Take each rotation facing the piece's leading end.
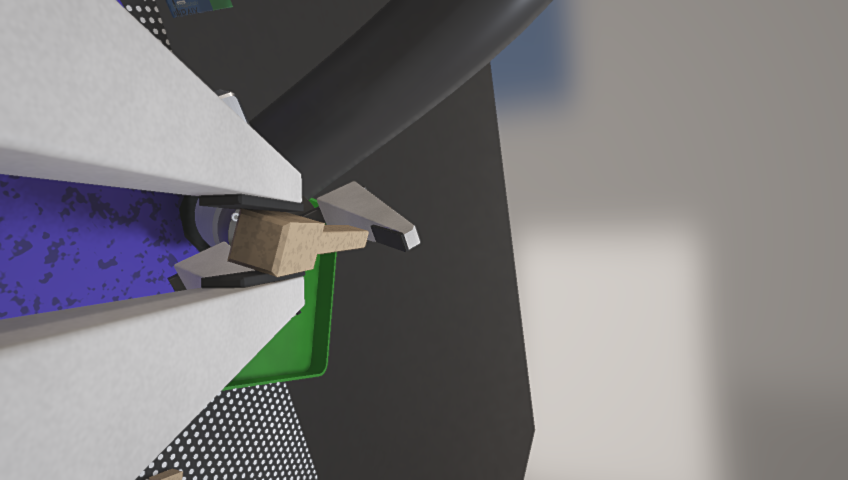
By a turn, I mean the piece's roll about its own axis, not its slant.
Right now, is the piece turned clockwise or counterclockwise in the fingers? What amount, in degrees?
16.9° counterclockwise
